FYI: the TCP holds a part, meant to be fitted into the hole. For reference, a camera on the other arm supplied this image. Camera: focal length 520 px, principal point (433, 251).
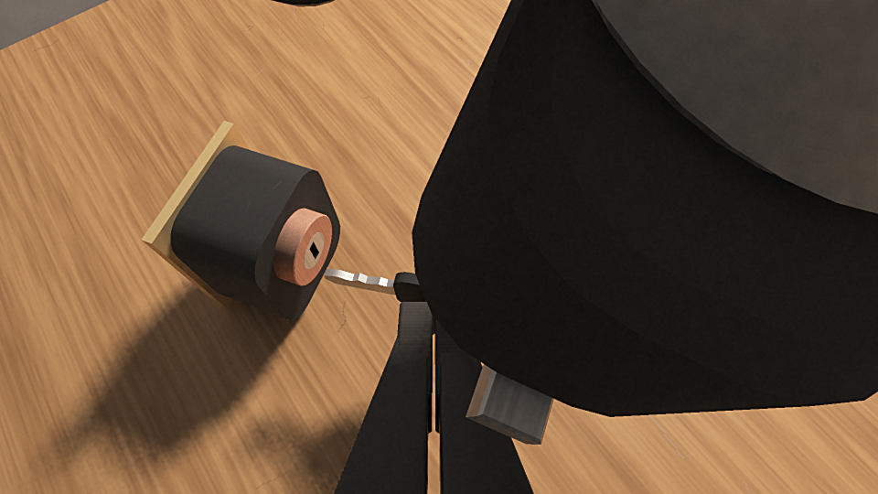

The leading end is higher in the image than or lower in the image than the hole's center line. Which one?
lower
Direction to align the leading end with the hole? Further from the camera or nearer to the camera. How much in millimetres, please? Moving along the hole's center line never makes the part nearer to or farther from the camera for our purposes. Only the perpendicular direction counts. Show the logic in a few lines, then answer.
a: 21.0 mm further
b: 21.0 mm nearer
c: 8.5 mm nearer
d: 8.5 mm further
Leading end at (325, 274), hole at (314, 250)
Gap along the axis ≈ 10.8 mm
Pushed straight in, it lands at (299, 264)
Its miss has a component of 9.3 px nearer to the camera
Scale that way ≈ 1.1 px/mm
Offset = 9.3 / 1.1 = 8.5 mm
Answer: d
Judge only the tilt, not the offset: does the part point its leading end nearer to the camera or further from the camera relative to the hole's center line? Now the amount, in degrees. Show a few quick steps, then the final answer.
If it were straight, the part would be seen about 69° from end-on
It's seen about 72° from end-on
Its rear end leans 72 - 69 = 3° further from the camera, so its leading end points nearer to the camera
Answer: nearer, 3°
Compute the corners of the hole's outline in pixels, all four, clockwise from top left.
(313, 241), (319, 252), (315, 259), (309, 249)
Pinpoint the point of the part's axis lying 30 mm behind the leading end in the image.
(406, 289)
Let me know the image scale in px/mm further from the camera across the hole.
1.1
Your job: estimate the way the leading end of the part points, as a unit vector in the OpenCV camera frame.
[-0.98, -0.18, 0.12]
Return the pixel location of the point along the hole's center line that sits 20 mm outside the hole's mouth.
(362, 267)
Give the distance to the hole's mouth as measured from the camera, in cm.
20.3 cm
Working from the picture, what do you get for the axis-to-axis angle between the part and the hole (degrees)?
9°
